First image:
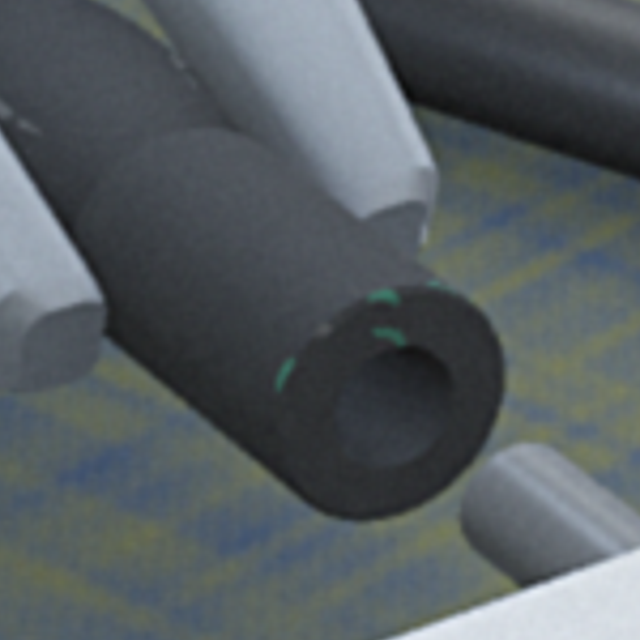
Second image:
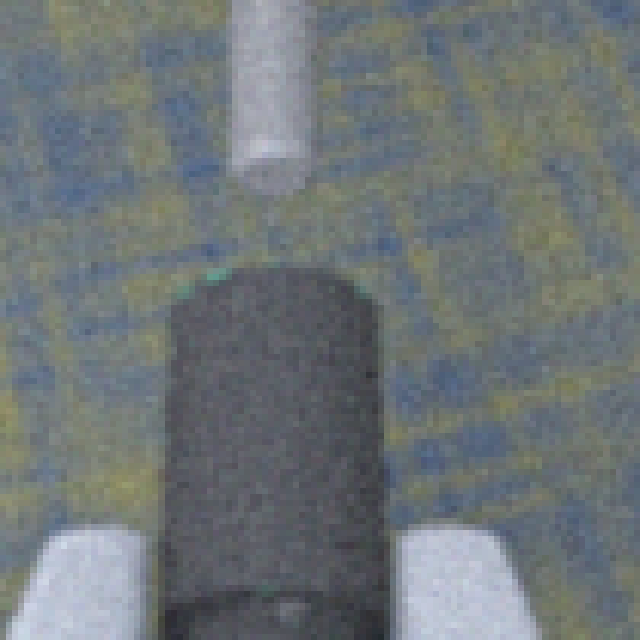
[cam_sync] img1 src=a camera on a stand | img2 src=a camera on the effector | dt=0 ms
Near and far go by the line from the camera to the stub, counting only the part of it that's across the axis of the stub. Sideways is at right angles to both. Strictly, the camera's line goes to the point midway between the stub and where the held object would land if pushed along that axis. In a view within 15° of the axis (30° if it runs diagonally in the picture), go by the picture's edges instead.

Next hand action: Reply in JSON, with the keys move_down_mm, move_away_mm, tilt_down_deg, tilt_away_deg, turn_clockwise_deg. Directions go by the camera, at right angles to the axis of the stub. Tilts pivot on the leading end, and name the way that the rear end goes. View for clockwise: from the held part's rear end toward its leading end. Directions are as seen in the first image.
{"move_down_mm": 0.0, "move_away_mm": 0.0, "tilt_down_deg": 0, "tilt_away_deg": 0, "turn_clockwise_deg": 0}

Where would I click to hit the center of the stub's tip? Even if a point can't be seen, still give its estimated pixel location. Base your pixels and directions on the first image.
(507, 495)

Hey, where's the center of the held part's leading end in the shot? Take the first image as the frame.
(395, 406)

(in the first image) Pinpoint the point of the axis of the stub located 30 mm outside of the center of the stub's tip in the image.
(180, 238)

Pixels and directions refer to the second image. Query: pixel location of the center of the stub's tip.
(274, 175)

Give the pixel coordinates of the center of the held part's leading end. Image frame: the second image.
(274, 313)

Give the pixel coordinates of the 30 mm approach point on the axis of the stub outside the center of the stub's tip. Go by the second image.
(274, 636)

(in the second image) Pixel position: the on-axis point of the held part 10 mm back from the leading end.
(274, 466)

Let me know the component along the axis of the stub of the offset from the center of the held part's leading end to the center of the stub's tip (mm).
9.7

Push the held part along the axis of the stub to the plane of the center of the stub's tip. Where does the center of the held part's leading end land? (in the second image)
(274, 175)

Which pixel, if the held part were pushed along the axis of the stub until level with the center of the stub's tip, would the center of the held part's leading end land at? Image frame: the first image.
(507, 495)
